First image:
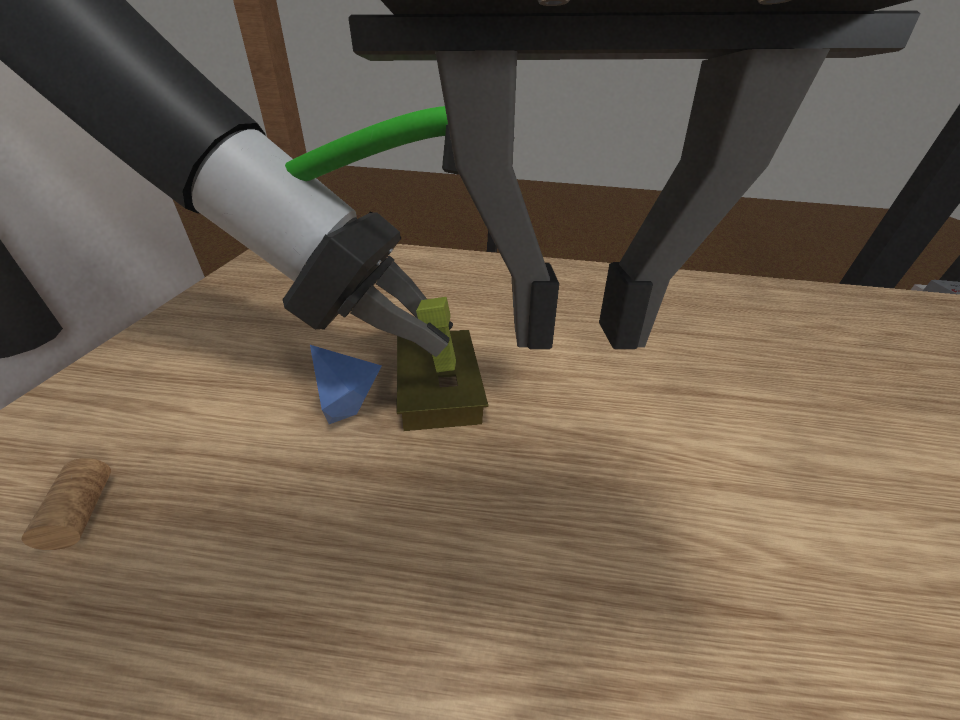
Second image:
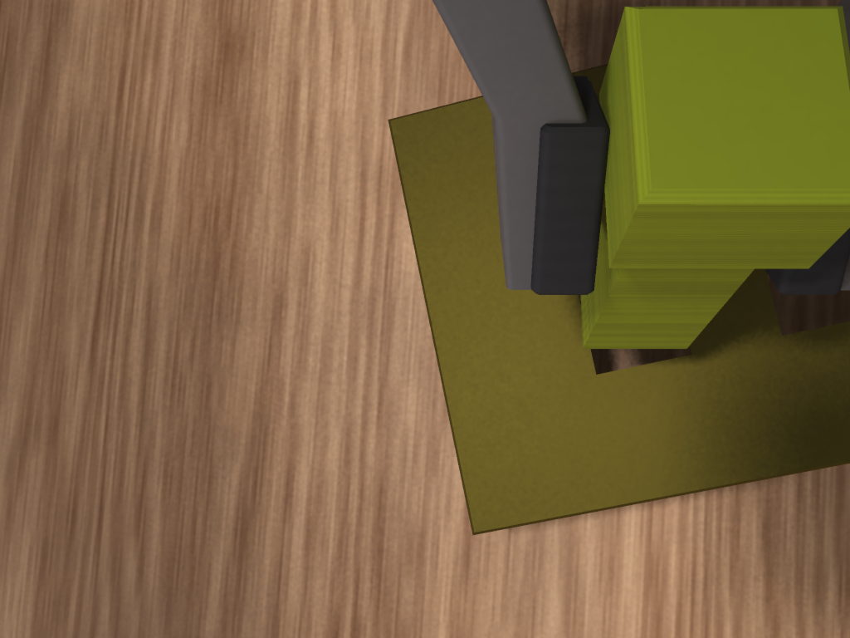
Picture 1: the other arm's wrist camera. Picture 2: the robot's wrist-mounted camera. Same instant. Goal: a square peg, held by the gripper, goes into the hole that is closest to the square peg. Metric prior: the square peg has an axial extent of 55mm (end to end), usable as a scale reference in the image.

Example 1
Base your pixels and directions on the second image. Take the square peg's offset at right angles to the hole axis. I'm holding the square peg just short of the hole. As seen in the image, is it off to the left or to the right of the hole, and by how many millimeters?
To the left, 1 mm
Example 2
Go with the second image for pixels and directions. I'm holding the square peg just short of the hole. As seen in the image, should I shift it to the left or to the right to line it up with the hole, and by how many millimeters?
To the right, 1 mm
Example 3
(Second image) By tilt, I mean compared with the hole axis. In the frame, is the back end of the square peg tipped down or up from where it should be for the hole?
up
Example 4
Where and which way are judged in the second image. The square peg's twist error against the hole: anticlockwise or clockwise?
The twist error is clockwise.
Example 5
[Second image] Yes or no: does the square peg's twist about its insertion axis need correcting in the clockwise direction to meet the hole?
No
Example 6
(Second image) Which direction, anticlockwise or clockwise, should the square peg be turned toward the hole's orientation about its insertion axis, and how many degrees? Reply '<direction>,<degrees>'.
anticlockwise,11
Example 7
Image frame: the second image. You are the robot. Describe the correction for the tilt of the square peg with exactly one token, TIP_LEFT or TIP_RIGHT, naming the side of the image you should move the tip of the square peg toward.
TIP_RIGHT
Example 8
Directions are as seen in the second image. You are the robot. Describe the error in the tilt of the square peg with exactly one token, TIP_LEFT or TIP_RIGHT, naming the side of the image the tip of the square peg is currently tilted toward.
TIP_LEFT
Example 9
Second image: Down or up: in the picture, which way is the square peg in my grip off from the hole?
up
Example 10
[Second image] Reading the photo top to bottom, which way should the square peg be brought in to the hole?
Toward the bottom
